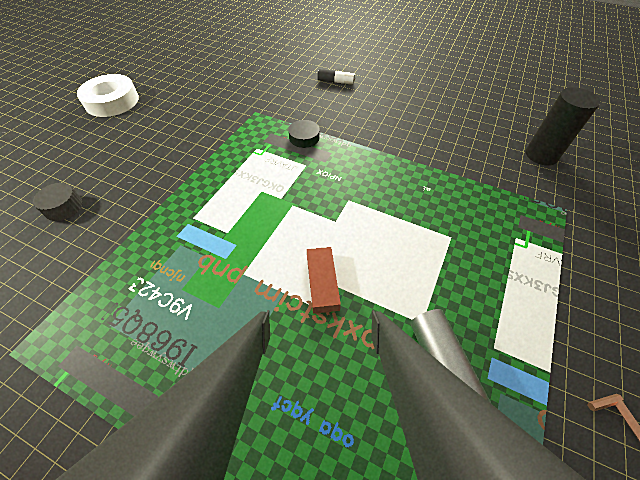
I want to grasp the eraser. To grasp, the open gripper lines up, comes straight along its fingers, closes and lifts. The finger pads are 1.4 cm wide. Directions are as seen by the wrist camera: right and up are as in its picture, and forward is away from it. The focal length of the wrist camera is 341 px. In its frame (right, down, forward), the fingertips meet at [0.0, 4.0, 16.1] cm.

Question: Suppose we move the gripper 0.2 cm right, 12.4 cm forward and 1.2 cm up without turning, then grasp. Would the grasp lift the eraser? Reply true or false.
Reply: true

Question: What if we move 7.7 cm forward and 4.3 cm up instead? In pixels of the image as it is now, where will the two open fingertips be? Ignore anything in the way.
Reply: [286, 235] and [354, 235]

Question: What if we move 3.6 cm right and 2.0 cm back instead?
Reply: [350, 336] and [466, 336]

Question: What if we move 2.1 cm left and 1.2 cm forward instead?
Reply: [232, 318] and [327, 318]

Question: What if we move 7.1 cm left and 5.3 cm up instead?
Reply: [119, 211] and [221, 211]
